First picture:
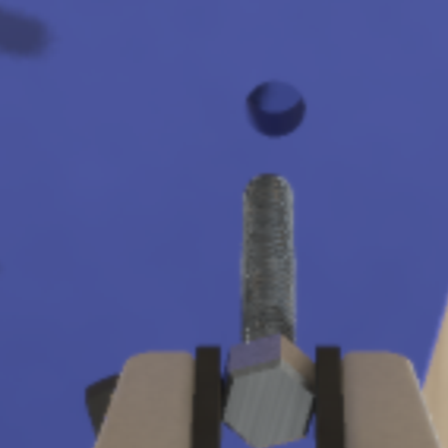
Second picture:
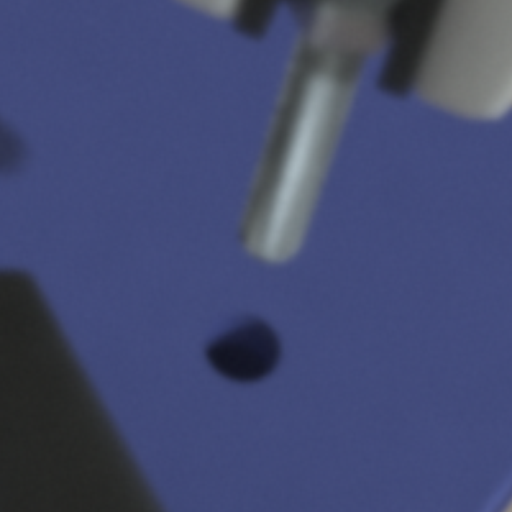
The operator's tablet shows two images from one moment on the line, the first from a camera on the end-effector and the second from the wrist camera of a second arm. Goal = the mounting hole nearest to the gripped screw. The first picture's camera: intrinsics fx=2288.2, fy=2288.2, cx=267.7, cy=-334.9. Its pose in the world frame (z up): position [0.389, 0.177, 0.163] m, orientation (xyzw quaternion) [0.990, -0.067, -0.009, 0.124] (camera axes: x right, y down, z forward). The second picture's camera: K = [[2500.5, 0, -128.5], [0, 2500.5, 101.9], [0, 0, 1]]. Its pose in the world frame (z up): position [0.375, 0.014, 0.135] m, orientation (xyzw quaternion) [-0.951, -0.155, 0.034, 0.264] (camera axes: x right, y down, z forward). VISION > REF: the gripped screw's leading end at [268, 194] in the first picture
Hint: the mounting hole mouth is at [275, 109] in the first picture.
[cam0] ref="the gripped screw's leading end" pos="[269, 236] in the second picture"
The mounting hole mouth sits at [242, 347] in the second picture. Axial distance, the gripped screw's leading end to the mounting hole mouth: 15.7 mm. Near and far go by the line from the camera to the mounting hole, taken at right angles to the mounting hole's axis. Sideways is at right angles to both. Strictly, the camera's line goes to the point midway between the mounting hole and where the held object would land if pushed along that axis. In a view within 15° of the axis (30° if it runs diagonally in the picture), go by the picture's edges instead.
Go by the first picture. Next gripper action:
Move the gripped screw 1 mm to the right. Then slide it straight in.
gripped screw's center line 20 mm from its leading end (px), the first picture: [268, 326]
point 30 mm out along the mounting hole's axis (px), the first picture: [276, 286]
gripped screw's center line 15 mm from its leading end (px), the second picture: [309, 114]
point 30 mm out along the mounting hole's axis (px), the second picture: [316, 125]
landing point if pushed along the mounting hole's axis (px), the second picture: [234, 343]
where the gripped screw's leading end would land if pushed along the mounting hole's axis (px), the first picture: [268, 108]
